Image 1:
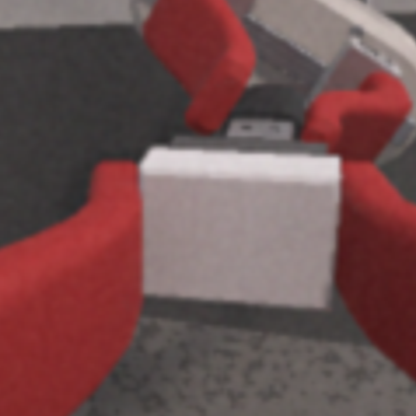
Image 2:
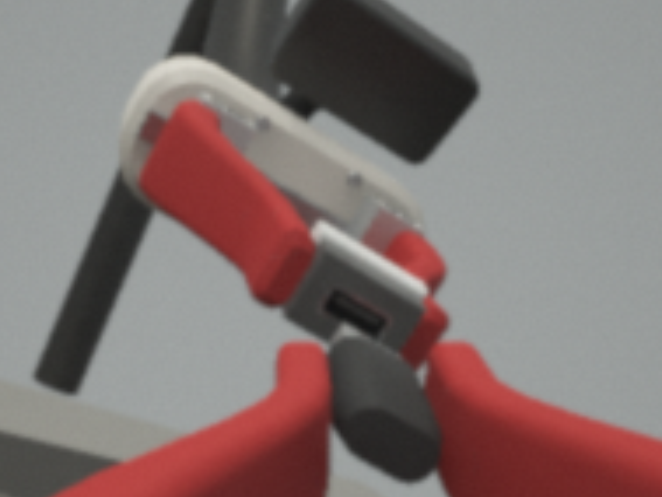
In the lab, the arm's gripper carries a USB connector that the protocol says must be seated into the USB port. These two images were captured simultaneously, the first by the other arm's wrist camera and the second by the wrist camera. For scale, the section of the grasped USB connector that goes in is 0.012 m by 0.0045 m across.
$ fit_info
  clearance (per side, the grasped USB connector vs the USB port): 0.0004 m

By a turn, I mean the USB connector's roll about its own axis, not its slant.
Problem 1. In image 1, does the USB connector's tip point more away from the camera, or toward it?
toward
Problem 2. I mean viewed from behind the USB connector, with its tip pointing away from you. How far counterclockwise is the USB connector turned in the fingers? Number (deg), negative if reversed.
-31
